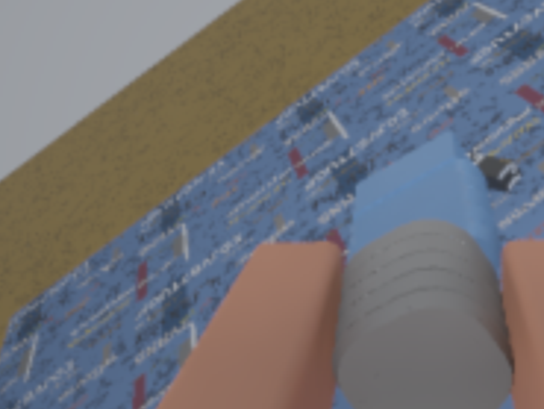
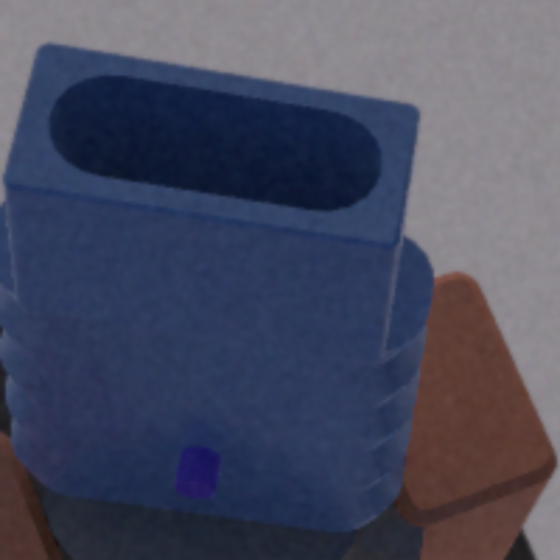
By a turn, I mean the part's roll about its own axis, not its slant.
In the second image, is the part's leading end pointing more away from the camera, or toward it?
toward

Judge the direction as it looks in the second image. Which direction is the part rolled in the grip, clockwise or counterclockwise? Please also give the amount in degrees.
31° clockwise

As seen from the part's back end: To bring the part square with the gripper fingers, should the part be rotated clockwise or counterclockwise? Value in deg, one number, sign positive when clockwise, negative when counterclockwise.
31

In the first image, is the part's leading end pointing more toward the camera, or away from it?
away

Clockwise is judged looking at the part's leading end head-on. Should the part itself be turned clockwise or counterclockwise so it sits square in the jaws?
counterclockwise
